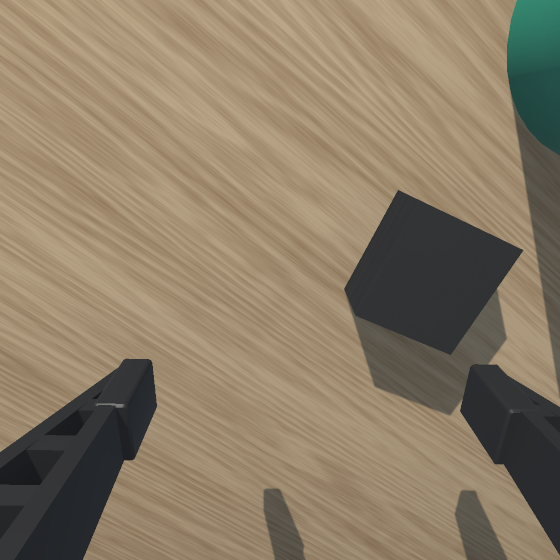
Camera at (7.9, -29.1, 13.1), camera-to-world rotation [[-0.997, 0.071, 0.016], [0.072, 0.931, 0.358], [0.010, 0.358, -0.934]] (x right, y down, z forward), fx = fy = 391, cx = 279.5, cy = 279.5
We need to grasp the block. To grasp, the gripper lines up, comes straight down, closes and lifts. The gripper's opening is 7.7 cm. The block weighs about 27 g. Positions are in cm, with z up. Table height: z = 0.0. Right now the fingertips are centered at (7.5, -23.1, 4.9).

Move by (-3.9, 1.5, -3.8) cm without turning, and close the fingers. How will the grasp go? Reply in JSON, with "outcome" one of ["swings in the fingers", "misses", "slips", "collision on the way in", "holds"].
{"outcome": "slips"}

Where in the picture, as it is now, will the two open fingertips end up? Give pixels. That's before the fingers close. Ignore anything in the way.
(305, 347) and (522, 350)

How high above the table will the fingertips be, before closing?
1.1 cm

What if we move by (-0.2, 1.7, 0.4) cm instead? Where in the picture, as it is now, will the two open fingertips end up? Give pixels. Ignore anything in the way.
(172, 451) and (474, 454)

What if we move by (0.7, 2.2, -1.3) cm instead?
(156, 421) and (412, 425)
